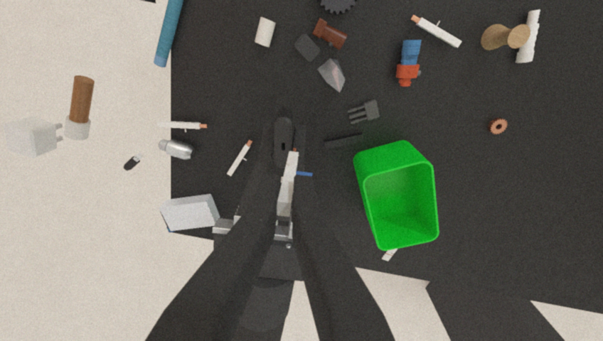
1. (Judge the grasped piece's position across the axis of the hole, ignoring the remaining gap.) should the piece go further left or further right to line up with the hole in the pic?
further left

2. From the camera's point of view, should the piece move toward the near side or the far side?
Toward the near side.

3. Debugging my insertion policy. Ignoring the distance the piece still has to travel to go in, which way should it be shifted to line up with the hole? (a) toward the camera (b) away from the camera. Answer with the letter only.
a

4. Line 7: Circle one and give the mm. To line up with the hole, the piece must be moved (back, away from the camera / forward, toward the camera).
Forward, toward the camera, 1.2 mm

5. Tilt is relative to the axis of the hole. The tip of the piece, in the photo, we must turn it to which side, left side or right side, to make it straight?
left

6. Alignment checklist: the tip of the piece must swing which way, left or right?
left

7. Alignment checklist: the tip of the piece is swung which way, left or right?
right
